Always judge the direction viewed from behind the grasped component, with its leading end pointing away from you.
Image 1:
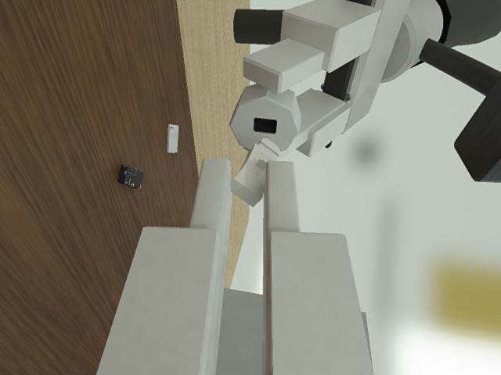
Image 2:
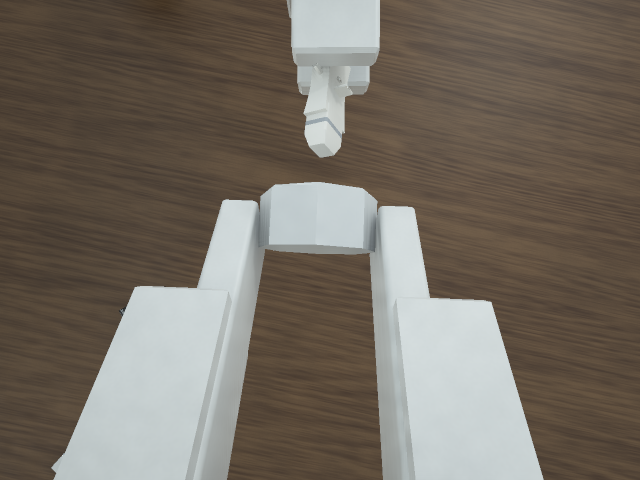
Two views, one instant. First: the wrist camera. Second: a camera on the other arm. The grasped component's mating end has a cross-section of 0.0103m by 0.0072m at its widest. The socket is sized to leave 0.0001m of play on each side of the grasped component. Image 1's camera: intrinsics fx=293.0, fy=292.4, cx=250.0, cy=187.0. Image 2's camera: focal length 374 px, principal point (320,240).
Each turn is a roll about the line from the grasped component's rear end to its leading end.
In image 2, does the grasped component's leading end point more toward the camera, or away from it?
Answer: Toward
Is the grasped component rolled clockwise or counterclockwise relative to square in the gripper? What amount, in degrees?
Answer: Clockwise, 30 degrees
